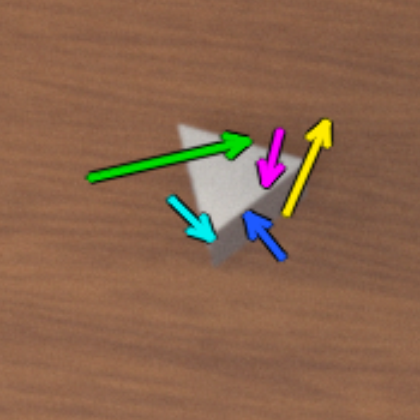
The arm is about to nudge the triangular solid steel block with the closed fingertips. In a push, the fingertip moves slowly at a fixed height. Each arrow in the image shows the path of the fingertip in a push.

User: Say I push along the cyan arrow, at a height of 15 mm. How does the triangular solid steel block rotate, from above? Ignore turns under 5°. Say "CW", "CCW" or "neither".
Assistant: CCW
